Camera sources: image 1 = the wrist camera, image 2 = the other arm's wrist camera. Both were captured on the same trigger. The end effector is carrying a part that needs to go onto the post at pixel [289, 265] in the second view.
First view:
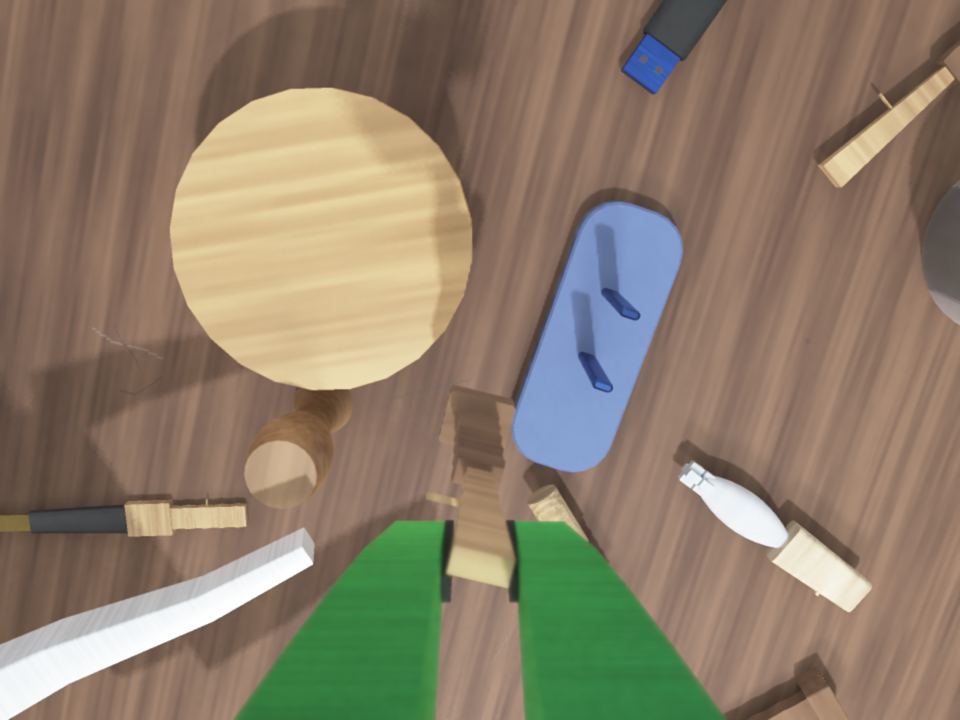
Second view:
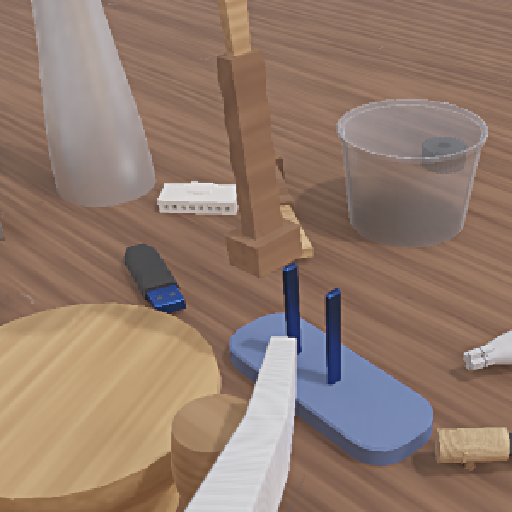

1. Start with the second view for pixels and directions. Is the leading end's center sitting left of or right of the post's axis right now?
Left

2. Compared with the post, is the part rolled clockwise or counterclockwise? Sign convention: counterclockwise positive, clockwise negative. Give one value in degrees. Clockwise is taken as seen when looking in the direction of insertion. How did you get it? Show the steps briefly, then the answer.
Across its leading end, its midline runs from x=244, y=272 to x=287, y=248
Matched to the post, that would run from x=242, y=271 to x=289, y=249
So it's rolled about 4° counterclockwise
Final answer: 4

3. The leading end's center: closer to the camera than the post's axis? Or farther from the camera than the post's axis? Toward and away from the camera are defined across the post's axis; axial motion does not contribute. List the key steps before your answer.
The second view: leading end at x=266, y=260, post at x=289, y=265
The first view: leading end at x=476, y=415, post at x=630, y=314
Let g be the gap along the axis, d the offset away from the second view's camera, and s the offset to the right in the second view
s ≈ -6.5 mm
In the second view it looks 1.6 mm out along the axis: 0.85 g + 0.52 d + 0.01 s = 1.6
In the first view it looks -41.7 mm across the axis (right is positive): 0.98 d - 0.19 s = -41.7
Solving: g = 28.8 mm, d = -43.8 mm
Final answer: Closer

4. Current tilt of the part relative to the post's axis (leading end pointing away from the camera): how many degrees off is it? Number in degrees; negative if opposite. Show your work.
Leading end at x=266, y=260
50 mm back along its center line: x=238, y=47
If it were straight, that would be at x=249, y=49
The difference has a component of 2.8 px farther from the camera
At about 1.52 px/mm, that's 2.8 / 1.52 = 1.8 mm
Its rear end leans asin(1.8 / 50) = 2° that way, so its leading end points closer to the camera
Final answer: -2

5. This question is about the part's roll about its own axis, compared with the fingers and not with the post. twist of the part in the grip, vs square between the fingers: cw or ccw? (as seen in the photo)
cw

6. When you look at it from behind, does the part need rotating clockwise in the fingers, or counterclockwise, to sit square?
counterclockwise
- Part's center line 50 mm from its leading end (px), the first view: x=478, y=477
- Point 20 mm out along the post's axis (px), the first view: x=644, y=328
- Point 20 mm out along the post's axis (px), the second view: x=286, y=208
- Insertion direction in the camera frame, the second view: [0.00, 0.74, 0.67]
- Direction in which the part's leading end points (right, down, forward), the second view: [0.05, 0.76, 0.64]
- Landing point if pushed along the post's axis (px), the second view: x=273, y=350
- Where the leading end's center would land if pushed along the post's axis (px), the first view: x=476, y=385

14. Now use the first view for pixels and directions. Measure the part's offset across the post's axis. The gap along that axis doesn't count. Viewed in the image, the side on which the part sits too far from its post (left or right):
Left
